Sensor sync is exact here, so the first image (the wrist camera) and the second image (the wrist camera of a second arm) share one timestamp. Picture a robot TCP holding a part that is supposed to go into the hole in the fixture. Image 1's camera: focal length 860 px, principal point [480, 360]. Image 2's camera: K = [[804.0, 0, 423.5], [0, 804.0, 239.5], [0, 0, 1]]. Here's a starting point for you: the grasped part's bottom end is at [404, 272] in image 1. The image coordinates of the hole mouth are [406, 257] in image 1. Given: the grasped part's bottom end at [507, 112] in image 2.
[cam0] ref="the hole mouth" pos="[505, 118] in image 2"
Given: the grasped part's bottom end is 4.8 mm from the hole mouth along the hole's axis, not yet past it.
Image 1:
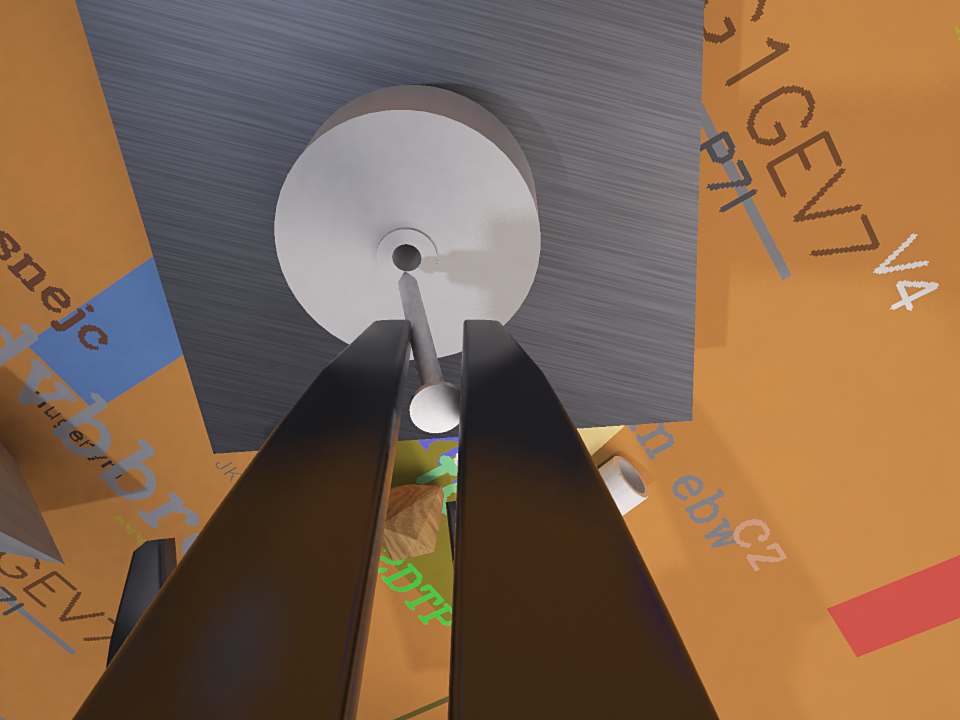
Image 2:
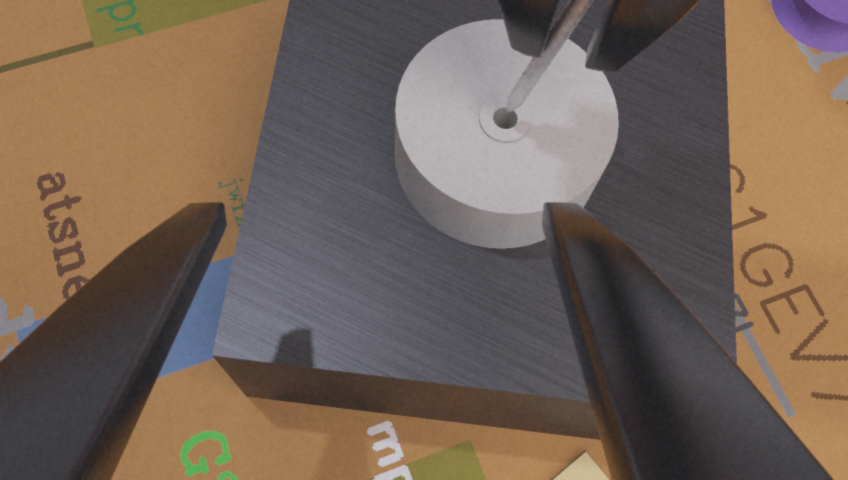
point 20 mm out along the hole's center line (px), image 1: [396, 299]
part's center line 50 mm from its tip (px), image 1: [435, 396]
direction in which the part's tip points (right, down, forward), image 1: [-0.17, -0.47, 0.86]
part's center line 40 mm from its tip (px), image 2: [573, 12]
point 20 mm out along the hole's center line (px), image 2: [517, 72]
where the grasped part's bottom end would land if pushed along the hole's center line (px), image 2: [504, 122]
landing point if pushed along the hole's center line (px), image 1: [407, 263]
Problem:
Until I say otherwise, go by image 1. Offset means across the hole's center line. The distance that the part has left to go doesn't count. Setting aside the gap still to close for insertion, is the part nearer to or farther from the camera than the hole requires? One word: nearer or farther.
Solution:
farther
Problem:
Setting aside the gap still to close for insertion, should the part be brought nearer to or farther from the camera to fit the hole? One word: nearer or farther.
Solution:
nearer
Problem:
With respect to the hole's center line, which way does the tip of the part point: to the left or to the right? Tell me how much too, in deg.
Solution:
left, 10°
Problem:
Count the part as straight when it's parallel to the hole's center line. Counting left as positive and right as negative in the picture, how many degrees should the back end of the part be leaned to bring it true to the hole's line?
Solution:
10°
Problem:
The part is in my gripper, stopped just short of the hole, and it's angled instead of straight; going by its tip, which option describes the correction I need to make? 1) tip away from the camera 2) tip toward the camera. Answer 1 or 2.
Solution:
2
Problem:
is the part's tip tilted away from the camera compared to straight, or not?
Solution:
yes
